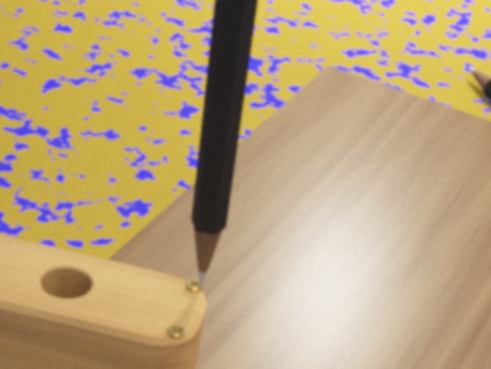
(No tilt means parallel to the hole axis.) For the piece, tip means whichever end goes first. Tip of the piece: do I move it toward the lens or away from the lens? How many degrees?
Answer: Toward the lens, 4°
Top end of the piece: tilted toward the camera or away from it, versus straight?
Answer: Toward
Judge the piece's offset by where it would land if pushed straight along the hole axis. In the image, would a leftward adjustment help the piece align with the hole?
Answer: Yes
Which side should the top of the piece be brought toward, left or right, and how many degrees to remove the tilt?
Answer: Right, 2°
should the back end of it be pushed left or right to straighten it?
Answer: right
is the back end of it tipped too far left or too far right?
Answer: left
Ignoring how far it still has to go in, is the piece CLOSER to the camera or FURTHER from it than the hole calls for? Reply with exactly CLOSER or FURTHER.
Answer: FURTHER
